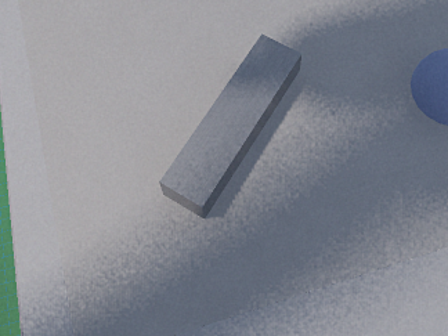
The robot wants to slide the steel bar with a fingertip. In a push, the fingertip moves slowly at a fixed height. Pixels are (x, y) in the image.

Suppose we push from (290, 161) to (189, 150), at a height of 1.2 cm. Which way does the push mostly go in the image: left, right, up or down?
left

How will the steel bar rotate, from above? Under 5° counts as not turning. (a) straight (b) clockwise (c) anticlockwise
b
